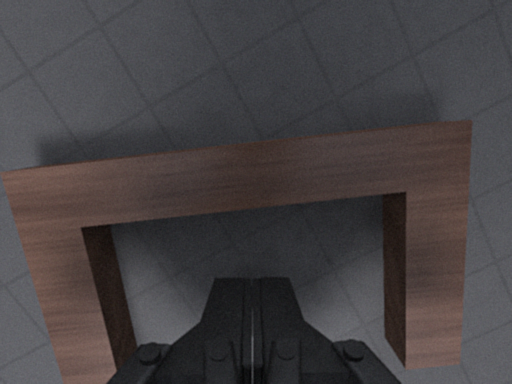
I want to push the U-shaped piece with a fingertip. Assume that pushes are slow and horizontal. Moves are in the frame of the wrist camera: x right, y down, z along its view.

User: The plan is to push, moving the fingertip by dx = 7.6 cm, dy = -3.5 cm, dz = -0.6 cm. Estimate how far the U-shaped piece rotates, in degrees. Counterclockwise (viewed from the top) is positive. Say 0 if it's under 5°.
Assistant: 12
